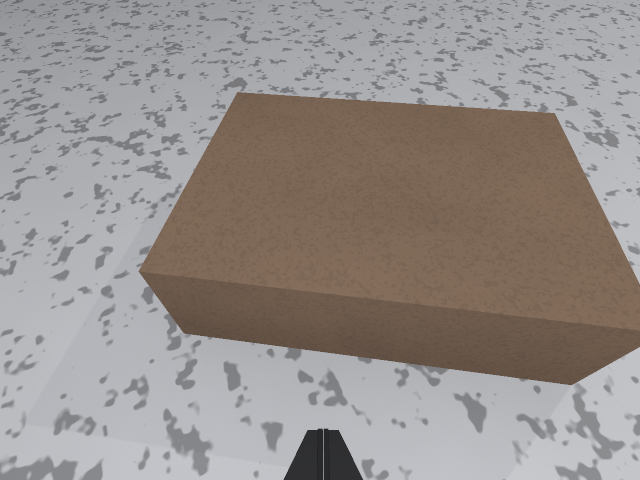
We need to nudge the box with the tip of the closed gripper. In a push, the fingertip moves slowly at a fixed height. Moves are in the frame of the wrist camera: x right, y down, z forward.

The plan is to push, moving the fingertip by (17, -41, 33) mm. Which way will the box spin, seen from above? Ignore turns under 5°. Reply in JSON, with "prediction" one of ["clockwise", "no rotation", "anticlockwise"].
{"prediction": "no rotation"}

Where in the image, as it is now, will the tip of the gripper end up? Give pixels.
(363, 290)

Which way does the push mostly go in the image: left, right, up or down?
up

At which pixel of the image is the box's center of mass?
(379, 217)

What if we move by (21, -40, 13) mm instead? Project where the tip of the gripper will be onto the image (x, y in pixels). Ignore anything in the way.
(384, 302)

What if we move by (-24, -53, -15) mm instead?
(232, 274)
